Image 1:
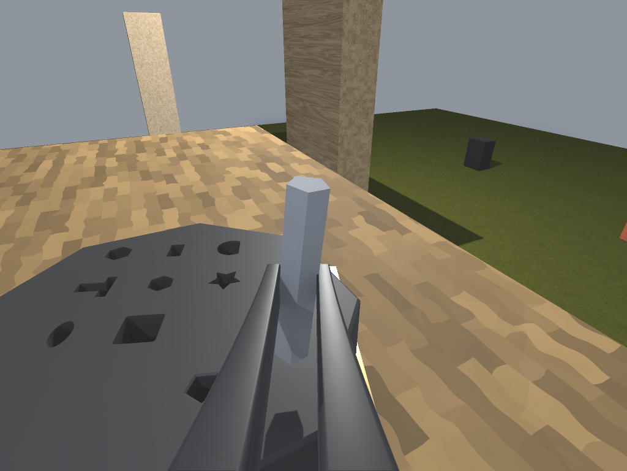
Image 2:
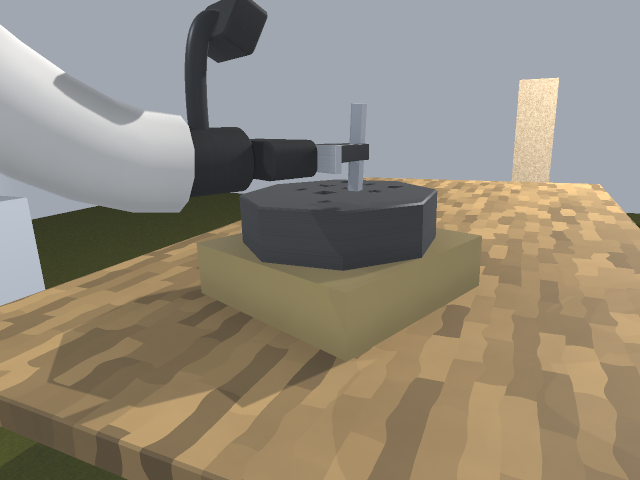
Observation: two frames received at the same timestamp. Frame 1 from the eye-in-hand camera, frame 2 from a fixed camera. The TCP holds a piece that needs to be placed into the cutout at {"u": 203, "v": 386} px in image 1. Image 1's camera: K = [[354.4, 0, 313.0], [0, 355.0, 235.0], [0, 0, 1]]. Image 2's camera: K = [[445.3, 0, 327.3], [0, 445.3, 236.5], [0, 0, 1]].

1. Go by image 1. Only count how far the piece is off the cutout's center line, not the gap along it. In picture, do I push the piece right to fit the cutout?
No
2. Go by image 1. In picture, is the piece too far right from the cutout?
Yes
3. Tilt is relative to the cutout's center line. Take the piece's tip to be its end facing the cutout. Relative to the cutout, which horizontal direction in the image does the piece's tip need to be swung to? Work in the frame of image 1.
Right
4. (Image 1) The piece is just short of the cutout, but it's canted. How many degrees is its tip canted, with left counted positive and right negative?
+5°
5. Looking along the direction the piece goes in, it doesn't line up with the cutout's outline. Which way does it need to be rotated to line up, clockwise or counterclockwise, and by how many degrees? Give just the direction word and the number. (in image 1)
counterclockwise 6
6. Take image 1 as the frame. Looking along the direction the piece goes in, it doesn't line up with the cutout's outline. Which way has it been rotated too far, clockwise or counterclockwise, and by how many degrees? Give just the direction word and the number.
clockwise 6
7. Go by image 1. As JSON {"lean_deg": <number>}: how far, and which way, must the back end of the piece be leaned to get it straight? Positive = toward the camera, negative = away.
{"lean_deg": -2}
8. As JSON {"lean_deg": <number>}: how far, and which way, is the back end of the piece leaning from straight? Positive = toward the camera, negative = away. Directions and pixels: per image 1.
{"lean_deg": 2}
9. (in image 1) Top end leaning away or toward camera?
toward
